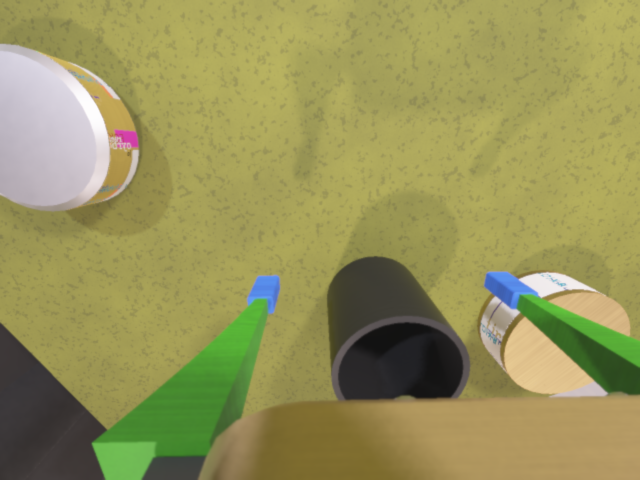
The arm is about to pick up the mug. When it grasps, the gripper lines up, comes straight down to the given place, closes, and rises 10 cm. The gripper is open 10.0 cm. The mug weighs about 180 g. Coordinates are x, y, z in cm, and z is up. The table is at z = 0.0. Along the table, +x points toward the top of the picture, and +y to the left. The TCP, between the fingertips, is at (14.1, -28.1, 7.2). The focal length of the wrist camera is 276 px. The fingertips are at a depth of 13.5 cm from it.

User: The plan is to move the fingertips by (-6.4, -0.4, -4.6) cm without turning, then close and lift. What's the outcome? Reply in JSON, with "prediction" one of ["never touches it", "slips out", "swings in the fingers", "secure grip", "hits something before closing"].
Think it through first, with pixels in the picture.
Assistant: Open fingertips: (297, 333) and (436, 331)
Their height above the table: 2.6 cm
Way in: clear.
The fingers overlap it by 5.3 cm from their tips.
Width at the pads: 6.8 cm
Once gripped, the pads press on it about 20° from head-on.
Weight: about 180 g
Center of mass: (384, 331), 0.7 cm horizontally from the middle of where it's gripped
The pads can hold that.
Answer: {"prediction": "secure grip"}

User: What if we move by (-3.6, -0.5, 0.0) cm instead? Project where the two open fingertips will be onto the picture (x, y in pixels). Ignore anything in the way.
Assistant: (291, 345) and (480, 341)

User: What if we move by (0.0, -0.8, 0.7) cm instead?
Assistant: (295, 290) and (511, 286)

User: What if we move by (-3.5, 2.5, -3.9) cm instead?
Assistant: (251, 302) and (402, 300)

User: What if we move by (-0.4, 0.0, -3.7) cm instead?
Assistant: (287, 261) and (449, 258)
